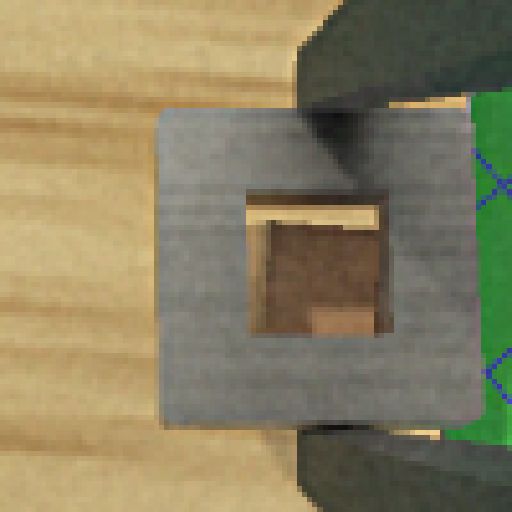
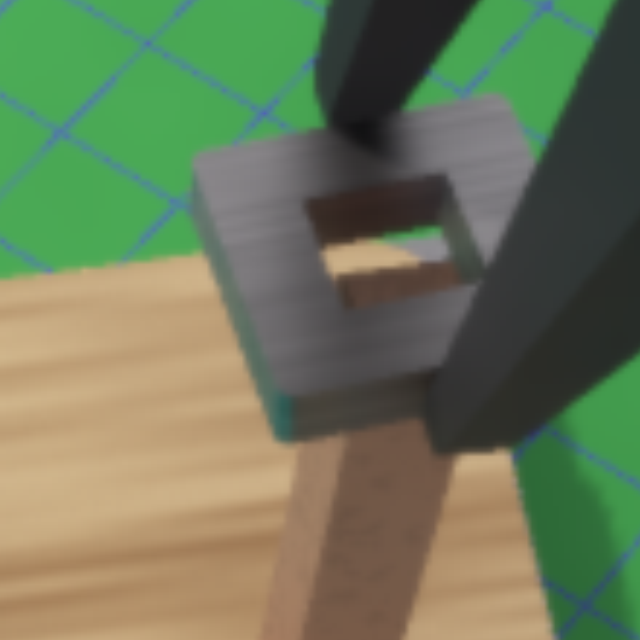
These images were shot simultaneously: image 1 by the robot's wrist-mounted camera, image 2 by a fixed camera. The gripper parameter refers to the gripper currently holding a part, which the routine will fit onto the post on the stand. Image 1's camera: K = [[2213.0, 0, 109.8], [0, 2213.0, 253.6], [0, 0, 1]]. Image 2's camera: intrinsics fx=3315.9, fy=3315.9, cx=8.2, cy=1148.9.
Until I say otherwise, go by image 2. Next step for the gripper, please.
Swing the part's tail end 5° to the right and 9° toward the viewer, pivoting on its leading end. Twist it 5° clockwise, as seen from its tail end. Shift the part 1.5 mm to the right. Then slide it straight on.
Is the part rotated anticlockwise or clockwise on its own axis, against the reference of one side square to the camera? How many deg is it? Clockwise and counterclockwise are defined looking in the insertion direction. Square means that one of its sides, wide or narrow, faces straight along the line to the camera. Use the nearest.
22° anticlockwise
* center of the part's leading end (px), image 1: (309, 275)
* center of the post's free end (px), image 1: (326, 284)
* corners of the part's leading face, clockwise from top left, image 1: (151, 124), (457, 124), (469, 430), (156, 431)
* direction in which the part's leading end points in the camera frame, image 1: [-0.05, 0.19, 0.98]
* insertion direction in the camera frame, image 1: [-0.05, 0.01, 1.00]
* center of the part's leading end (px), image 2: (389, 293)
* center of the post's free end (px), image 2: (410, 315)
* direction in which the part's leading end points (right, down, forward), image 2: [0.02, 0.48, 0.88]
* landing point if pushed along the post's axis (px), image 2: (385, 311)
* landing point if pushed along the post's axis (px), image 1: (304, 275)
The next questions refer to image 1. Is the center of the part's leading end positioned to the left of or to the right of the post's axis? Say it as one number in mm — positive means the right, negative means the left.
-1.3
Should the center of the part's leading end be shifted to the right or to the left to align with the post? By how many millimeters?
1.3 mm right
